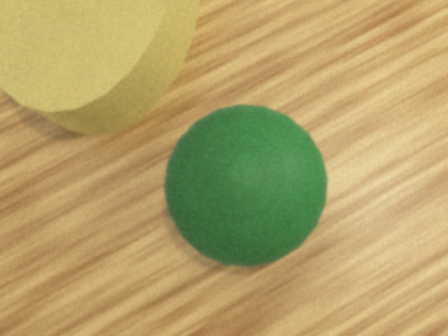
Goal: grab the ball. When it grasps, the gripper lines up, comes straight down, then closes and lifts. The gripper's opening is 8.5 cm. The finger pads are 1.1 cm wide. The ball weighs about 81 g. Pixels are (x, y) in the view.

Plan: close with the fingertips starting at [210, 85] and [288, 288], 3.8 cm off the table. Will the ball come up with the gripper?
Yes
